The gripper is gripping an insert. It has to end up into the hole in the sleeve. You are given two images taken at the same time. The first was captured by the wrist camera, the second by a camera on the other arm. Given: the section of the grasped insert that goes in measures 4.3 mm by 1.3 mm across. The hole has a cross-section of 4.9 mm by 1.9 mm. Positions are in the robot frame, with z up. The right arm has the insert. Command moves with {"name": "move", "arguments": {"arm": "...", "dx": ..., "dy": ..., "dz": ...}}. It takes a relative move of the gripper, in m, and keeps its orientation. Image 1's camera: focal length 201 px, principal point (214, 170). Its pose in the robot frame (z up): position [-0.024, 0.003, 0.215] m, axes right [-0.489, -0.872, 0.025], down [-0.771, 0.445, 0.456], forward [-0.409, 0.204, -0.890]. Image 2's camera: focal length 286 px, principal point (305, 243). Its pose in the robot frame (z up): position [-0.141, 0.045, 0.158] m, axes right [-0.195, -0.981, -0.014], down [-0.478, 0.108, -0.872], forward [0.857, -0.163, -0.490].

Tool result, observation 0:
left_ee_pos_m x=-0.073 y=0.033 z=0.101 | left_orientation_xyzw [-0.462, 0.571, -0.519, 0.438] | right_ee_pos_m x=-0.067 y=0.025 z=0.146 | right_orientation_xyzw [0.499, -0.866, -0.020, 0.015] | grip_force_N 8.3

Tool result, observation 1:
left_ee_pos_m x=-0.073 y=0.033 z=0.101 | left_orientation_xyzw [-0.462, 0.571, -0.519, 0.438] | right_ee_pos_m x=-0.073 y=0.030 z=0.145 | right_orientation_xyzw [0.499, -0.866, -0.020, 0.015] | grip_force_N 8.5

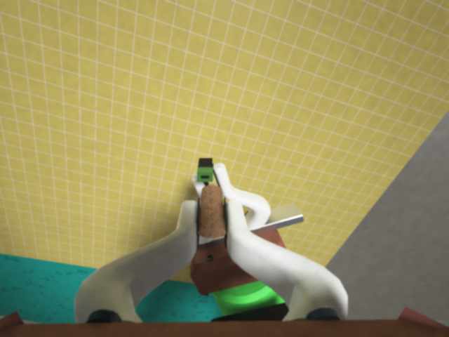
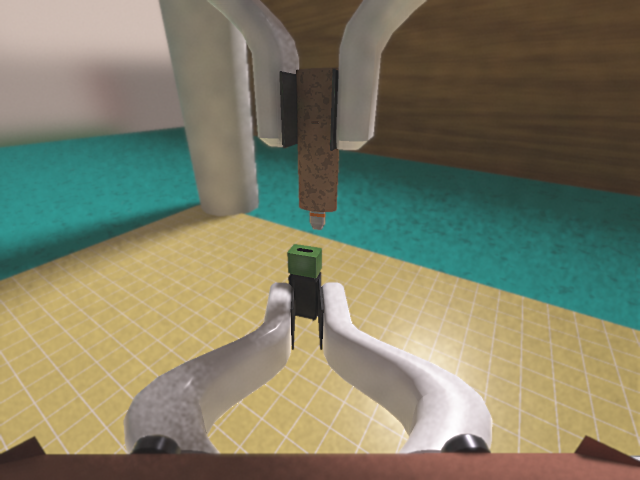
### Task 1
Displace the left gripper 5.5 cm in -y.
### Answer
{"name": "move", "arguments": {"arm": "left", "dx": 0.000, "dy": -0.055, "dz": 0.000}}
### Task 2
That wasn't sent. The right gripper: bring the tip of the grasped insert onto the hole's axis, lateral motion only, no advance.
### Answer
{"name": "move", "arguments": {"arm": "right", "dx": 0.002, "dy": 0.003, "dz": 0.000}}
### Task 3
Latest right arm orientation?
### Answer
[0.499, -0.866, -0.020, 0.015]
